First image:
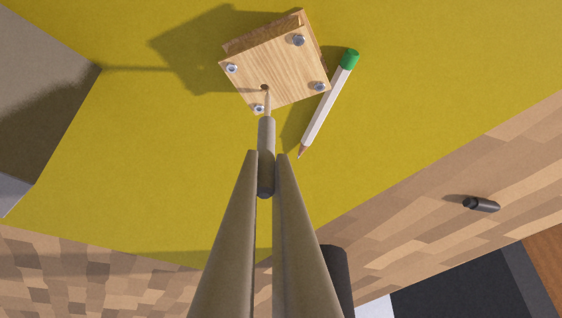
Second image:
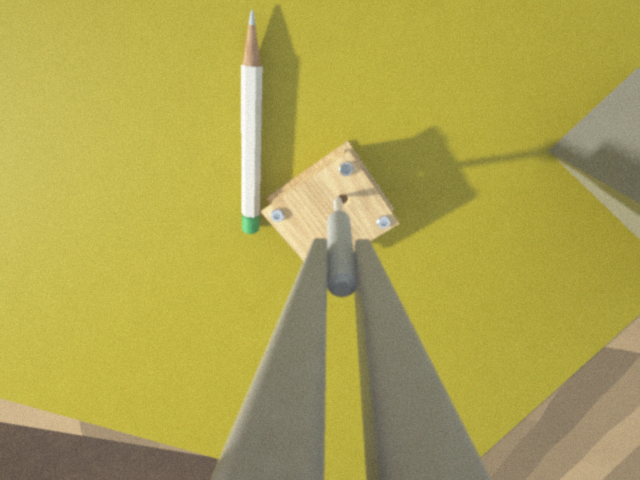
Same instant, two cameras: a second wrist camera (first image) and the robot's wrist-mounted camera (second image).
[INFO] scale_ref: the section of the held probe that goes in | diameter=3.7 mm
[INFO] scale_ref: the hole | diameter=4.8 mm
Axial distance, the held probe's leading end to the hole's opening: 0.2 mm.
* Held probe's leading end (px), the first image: (268, 91)
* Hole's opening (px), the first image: (264, 88)
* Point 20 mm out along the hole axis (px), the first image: (262, 111)
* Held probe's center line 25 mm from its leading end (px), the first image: (266, 120)
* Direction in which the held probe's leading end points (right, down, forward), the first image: [0.00, -0.78, 0.63]
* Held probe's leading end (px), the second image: (337, 196)
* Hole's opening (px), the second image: (343, 199)
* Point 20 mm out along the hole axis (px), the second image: (344, 218)
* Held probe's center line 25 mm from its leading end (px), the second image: (338, 219)
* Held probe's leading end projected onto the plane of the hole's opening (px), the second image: (337, 196)
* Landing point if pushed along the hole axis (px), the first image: (268, 90)
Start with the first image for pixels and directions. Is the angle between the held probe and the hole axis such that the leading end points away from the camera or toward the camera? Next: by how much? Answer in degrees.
0.3 degrees toward
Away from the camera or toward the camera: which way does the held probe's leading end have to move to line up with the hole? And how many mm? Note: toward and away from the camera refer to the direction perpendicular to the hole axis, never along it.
1.9 mm toward
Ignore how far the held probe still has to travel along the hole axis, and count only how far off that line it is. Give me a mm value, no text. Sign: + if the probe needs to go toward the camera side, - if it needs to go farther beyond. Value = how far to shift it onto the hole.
1.9
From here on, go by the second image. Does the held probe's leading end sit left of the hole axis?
Yes
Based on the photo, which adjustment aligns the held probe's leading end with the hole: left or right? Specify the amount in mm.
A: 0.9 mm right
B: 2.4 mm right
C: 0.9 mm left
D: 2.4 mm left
B
